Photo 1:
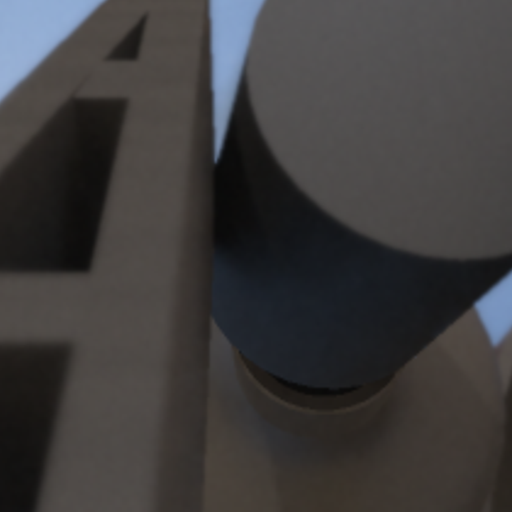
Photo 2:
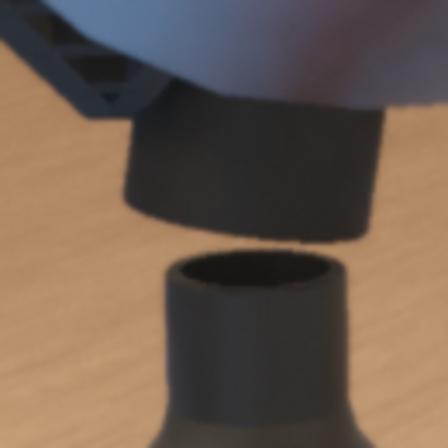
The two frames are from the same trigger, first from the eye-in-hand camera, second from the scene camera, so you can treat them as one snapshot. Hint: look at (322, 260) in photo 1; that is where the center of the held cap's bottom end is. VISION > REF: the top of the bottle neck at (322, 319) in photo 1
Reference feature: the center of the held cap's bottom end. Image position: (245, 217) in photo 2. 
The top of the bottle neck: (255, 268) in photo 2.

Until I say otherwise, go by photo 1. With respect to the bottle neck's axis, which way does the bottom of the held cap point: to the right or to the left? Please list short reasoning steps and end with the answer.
Bottom at (322, 260)
20 mm back along its center line: (393, 146)
If it were straight, that would be at (340, 151)
The difference has a component of 50.7 px to the right
At about 16.43 px/mm, that's 50.7 / 16.43 = 3.1 mm
Its top leans asin(3.1 / 20) = 9° that way, so its bottom points to the left
=> left
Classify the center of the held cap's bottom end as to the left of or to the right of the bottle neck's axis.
left
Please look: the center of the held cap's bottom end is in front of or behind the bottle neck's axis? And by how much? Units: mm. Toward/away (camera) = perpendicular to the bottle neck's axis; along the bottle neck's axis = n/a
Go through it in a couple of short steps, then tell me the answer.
Photo 1: bottom at (322, 260), bottle neck at (322, 319)
Photo 2: bottom at (245, 217), bottle neck at (255, 268)
Let g be the gap along the axis, d the offset away from photo 1's camera, and s the offset to the right in photo 1
s ≈ -0.8 mm
In photo 1 it looks 4.6 mm out along the axis: 0.28 g + 0.96 d + 0.02 s = 4.6
In photo 2 it looks 4.2 mm out along the axis: 0.97 g + 0.24 d = 4.2
Solving: g = 3.4 mm, d = 3.8 mm
=> 3.8 mm behind
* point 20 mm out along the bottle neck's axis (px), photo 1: (339, 231)
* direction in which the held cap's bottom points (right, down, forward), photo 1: [-0.15, 0.45, 0.88]
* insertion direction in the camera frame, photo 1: [0.01, 0.44, 0.90]
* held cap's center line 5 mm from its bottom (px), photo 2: (253, 158)
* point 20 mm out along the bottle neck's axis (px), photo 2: (250, 27)
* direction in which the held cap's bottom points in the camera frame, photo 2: [-0.16, 0.97, 0.17]
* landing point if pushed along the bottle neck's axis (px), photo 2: (246, 257)
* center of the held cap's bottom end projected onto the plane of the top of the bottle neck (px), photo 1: (320, 273)
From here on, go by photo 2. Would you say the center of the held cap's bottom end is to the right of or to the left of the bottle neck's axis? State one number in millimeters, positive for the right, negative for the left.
-0.7
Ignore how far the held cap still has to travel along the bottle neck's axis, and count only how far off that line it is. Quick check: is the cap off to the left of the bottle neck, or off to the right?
It's off to the left.
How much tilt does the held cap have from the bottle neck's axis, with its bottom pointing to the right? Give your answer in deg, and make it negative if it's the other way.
-9
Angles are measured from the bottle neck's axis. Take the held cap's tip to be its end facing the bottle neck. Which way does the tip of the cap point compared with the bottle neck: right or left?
Left
